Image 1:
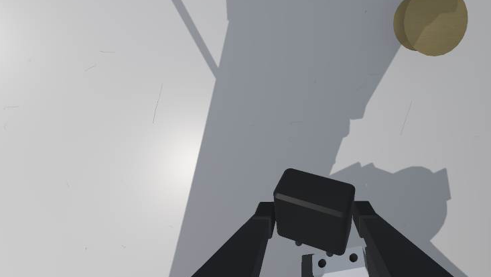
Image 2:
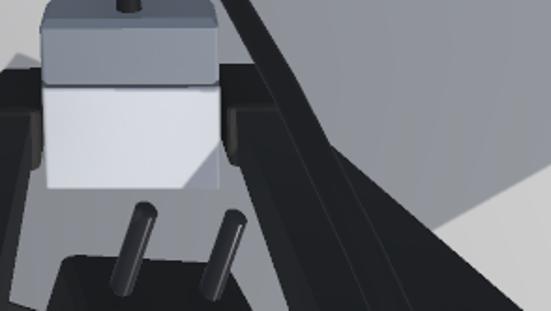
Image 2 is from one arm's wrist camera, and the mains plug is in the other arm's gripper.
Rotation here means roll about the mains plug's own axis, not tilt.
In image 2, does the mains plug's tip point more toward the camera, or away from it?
toward
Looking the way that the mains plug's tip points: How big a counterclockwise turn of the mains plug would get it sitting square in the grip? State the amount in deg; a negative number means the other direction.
+20
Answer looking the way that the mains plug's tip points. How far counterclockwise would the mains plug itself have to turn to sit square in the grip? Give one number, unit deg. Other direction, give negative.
+20
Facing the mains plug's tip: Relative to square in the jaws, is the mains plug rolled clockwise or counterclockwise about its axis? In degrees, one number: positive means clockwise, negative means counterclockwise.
-20
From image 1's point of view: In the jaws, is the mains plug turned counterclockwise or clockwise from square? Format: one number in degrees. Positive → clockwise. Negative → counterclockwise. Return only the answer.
+20
